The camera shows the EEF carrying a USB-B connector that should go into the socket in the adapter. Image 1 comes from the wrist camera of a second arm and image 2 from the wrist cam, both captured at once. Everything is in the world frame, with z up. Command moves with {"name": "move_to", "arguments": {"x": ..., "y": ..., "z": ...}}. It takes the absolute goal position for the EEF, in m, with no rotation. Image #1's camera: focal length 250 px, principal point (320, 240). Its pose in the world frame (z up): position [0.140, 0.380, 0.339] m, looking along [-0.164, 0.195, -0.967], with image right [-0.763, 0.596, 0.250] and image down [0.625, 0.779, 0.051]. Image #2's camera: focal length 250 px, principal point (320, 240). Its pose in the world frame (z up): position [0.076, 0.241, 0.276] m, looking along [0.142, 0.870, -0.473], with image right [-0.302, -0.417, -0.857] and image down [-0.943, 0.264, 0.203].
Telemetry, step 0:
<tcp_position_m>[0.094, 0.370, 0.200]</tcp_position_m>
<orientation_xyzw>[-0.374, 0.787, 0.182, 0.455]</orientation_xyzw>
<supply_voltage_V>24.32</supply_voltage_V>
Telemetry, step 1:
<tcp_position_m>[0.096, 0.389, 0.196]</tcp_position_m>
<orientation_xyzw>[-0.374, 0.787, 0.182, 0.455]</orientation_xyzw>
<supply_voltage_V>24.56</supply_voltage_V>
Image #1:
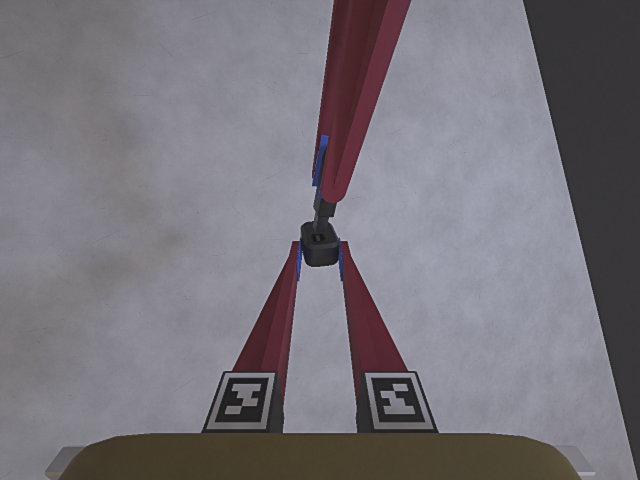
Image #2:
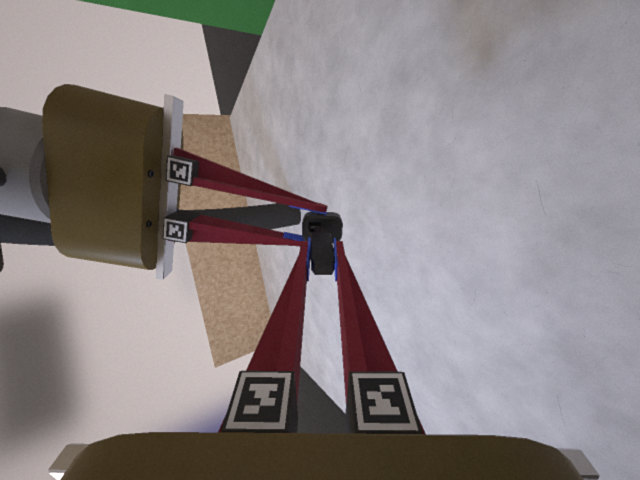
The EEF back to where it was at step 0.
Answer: {"name": "move_to", "arguments": {"x": 0.094, "y": 0.370, "z": 0.200}}
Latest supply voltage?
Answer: 24.56 V
